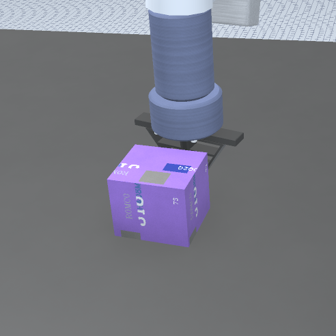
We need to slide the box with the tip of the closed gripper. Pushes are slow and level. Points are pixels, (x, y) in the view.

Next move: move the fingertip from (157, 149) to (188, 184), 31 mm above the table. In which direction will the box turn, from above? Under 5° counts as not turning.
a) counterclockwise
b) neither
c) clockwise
c
